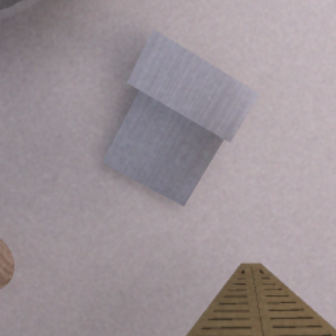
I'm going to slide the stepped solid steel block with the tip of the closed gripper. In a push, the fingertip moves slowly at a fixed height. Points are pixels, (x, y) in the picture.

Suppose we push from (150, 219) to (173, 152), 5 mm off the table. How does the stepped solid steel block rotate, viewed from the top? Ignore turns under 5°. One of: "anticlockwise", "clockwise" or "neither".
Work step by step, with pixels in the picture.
In the picture, it goes mostly up.
The center of mass is at (186, 107).
The push's line passes through the center of mass.
Pushing up, through the center of mass, slides it with almost no turn.
Answer: neither
